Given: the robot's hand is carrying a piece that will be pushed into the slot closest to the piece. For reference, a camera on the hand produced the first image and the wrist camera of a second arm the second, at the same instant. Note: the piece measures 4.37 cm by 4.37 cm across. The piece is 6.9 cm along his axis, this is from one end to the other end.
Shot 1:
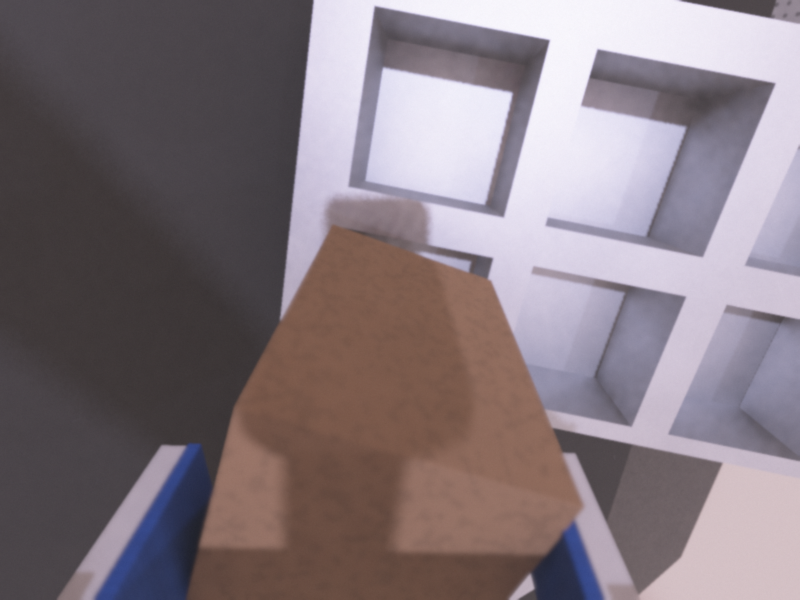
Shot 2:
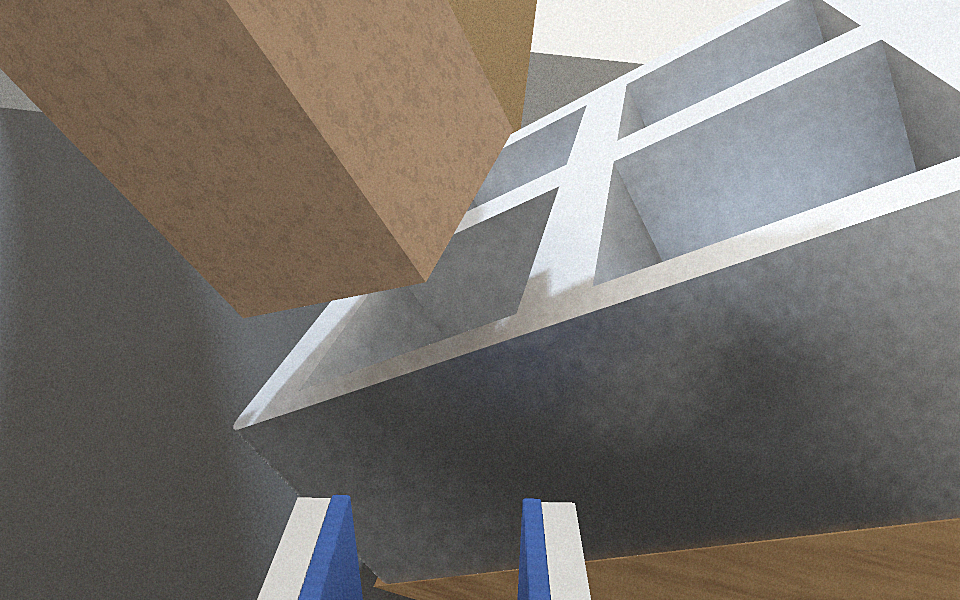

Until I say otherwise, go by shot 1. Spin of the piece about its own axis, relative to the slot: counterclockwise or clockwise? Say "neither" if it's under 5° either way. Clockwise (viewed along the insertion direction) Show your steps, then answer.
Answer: Across its tip, its midline runs from (310, 297) to (458, 345)
Matched to the slot, that would run from (307, 309) to (462, 334)
So it's rolled about 10° clockwise
Answer: clockwise

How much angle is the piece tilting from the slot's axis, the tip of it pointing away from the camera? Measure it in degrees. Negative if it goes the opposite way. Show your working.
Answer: If it were straight, the piece would be seen about 22° from end-on
It's seen about 29° from end-on
Its back end leans 29 - 22 = 7° farther from the camera, so its tip points closer to the camera
Answer: -7

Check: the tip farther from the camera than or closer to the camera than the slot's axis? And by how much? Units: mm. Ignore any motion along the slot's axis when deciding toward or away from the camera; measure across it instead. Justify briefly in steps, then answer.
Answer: Shot 1: tip at (385, 322), slot at (403, 313)
Shot 2: tip at (380, 222), slot at (437, 281)
Let g be the gap along the axis, d the offset away from shot 1's camera, and s the offset to the right in shot 1
s ≈ -4.3 mm
In shot 1 it looks 3.3 mm out along the axis: 0.35 g + 0.94 d + 0.04 s = 3.3
In shot 2 it looks 15.2 mm out along the axis: 0.95 g - 0.26 d - 0.19 s = 15.2
Solving: g = 14.7 mm, d = -1.8 mm
Answer: closer, 1.8 mm

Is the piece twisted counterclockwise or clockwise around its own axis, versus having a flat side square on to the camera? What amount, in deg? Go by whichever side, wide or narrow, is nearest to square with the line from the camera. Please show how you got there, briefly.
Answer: Across its tip, its midline runs from (310, 297) to (458, 345)
Square to the camera, that would run from (307, 314) to (463, 329)
So it's rolled about 15° clockwise
Answer: clockwise, 15°

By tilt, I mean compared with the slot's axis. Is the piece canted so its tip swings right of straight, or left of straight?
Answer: Left

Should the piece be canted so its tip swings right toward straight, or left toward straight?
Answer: Right

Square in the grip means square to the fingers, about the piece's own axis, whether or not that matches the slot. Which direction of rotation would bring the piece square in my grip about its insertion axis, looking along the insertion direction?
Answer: Counterclockwise
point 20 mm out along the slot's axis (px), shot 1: (398, 338)
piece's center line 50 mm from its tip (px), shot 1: (372, 461)
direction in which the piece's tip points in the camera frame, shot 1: [0.02, -0.45, 0.90]
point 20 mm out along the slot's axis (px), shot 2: (377, 194)
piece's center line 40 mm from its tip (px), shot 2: (235, 17)
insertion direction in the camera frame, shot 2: [0.51, 0.77, 0.38]
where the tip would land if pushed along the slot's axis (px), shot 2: (423, 283)
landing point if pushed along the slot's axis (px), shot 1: (391, 305)
